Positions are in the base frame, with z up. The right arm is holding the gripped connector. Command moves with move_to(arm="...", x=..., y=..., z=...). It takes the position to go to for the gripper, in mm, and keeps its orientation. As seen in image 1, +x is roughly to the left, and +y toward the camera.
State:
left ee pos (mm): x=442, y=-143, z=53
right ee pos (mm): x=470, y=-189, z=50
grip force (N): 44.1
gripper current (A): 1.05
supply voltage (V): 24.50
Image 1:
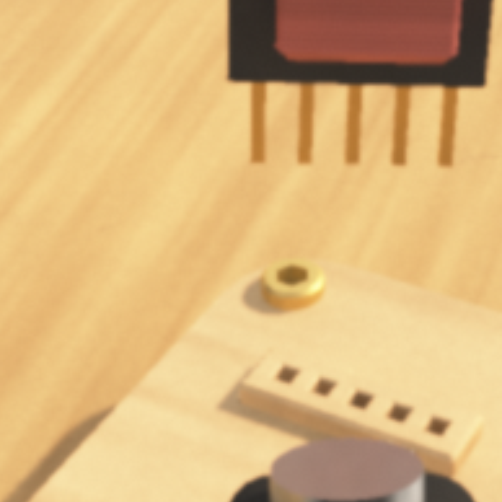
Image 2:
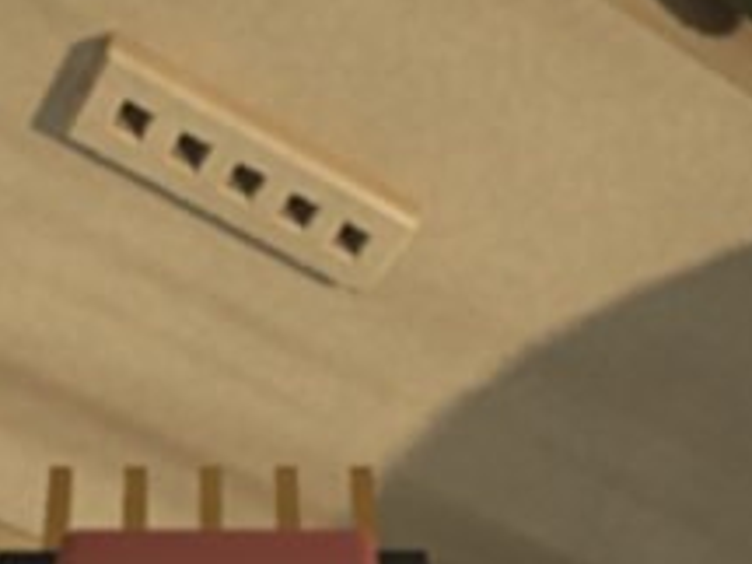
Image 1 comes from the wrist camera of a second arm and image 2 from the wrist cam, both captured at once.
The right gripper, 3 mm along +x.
move_to(arm="right", x=473, y=-189, z=50)
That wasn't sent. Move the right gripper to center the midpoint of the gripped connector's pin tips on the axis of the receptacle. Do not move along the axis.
move_to(arm="right", x=470, y=-189, z=50)
